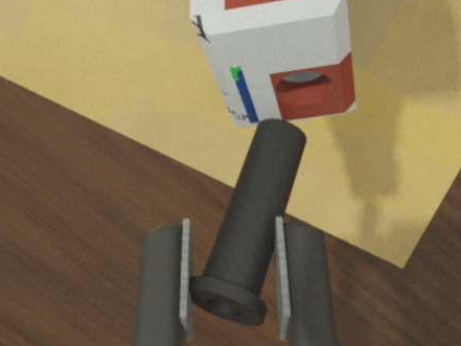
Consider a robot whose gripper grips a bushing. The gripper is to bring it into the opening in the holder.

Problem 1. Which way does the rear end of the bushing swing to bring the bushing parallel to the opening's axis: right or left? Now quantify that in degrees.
Right, 20°

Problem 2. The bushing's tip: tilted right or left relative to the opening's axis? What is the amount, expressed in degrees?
Right, 20°

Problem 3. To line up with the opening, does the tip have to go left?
No

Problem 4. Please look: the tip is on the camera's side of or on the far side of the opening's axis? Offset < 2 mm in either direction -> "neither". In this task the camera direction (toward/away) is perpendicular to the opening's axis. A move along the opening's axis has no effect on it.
Far side

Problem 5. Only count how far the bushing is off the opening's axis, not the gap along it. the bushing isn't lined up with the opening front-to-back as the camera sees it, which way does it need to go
forward, toward the camera

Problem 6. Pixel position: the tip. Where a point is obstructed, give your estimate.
(281,133)

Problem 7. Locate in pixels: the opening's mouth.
(303,88)

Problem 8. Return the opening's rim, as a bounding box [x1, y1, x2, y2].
[275, 71, 332, 104]

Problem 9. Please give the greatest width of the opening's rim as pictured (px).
58 px

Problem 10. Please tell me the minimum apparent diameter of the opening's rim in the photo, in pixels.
33 px

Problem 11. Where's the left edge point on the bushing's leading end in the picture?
(257,128)

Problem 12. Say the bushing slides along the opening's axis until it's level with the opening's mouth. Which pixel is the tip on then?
(281,125)

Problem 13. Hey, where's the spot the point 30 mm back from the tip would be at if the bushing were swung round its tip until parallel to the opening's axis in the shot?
(297,308)
